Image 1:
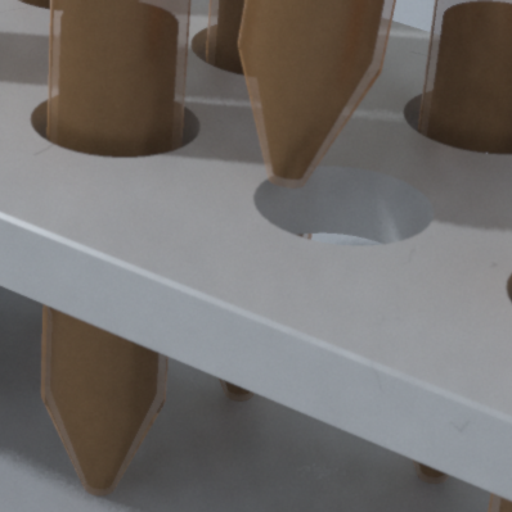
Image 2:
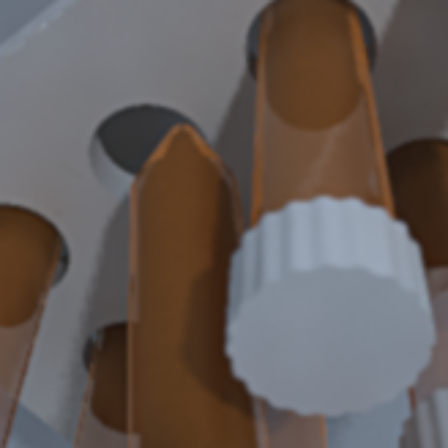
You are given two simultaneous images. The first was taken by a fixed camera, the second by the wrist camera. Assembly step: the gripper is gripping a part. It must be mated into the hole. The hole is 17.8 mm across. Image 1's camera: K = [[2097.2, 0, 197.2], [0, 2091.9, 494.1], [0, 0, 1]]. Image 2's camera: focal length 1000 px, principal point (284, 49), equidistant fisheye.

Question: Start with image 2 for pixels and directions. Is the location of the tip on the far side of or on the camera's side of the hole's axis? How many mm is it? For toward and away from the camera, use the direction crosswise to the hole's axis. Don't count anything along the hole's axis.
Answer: Camera's side, 5 mm
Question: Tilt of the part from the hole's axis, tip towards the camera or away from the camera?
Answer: Towards
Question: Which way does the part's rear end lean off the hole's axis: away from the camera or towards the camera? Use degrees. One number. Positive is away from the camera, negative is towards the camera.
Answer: 6
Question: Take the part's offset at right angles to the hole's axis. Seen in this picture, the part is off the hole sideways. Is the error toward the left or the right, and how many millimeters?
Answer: Toward the right, 4 mm
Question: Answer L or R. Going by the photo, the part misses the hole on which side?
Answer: R
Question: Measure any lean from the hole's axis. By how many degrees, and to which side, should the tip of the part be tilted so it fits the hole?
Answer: 7° to the right
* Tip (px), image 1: (285, 182)
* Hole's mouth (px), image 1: (343, 204)
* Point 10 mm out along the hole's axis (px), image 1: (354, 109)
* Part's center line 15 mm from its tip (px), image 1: (314, 34)
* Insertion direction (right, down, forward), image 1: [-0.06, 0.83, 0.55]
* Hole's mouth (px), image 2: (150, 158)
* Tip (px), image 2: (182, 134)
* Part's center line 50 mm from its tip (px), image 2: (197, 433)
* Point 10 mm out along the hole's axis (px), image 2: (142, 198)
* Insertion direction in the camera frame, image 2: [-0.01, -0.44, 0.90]
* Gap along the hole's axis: 0 mm
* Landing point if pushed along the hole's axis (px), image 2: (182, 132)
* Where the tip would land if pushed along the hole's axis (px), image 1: (285, 186)
